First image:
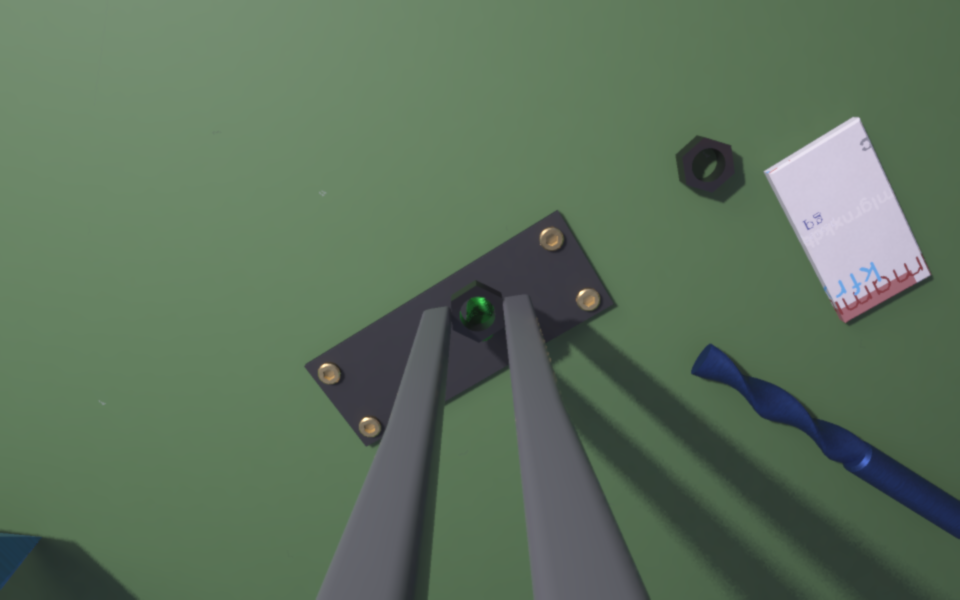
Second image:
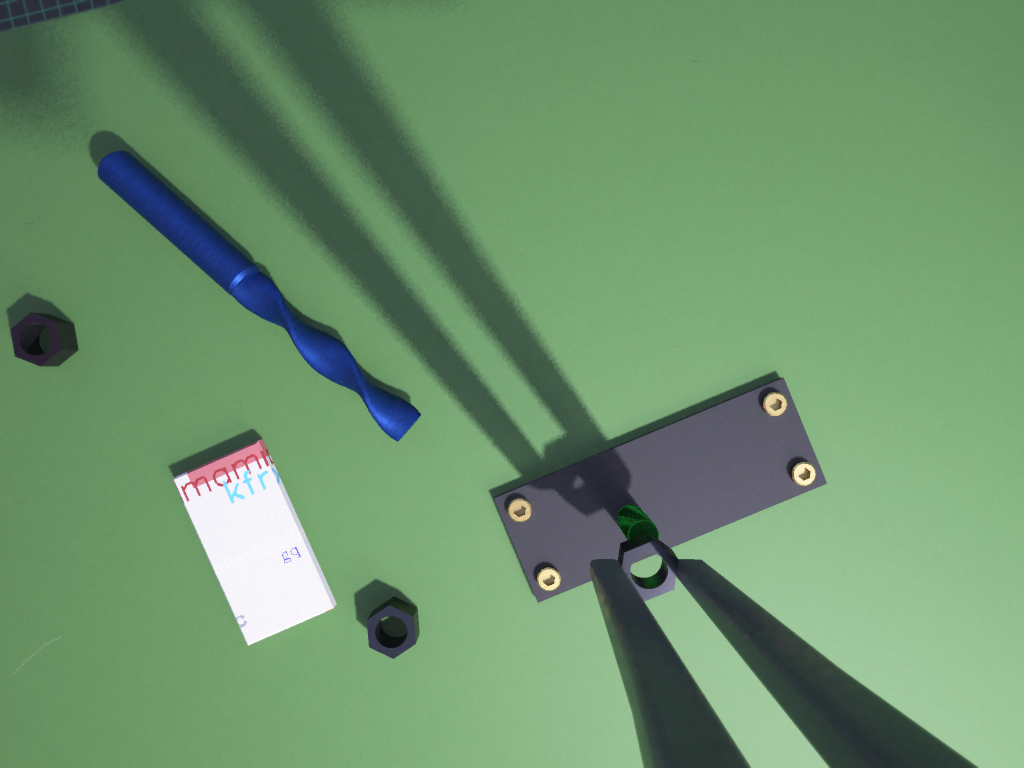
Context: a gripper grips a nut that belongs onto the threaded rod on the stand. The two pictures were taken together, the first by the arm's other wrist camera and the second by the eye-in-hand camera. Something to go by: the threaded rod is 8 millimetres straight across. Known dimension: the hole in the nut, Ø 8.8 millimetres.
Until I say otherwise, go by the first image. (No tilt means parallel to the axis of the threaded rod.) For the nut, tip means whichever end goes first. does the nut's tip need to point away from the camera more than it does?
no
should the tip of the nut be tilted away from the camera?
no
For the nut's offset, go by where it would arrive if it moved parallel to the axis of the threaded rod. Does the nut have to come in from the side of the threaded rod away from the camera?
No
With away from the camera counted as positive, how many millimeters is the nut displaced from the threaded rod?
-6 mm
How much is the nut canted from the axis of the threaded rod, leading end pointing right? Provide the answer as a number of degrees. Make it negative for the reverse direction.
-0.8
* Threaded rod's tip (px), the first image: x=480, y=328
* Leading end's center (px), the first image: x=477, y=307
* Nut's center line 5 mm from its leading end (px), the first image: x=477, y=312
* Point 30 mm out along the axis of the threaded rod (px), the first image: x=482, y=375
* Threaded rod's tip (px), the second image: x=643, y=535
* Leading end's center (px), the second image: x=643, y=560
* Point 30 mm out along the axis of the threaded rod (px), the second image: x=674, y=576
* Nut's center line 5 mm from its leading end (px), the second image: x=647, y=568
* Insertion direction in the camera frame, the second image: [0.01, -0.02, 1.00]
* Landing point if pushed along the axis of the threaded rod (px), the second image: x=643, y=559
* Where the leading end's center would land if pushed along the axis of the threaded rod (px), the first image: x=477, y=306
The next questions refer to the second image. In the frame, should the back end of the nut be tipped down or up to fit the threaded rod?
up
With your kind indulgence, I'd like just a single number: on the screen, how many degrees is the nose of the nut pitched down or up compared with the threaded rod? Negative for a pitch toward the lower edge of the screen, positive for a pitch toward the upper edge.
+3.6°
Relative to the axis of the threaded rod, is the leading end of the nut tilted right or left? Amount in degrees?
Right, 1.3°
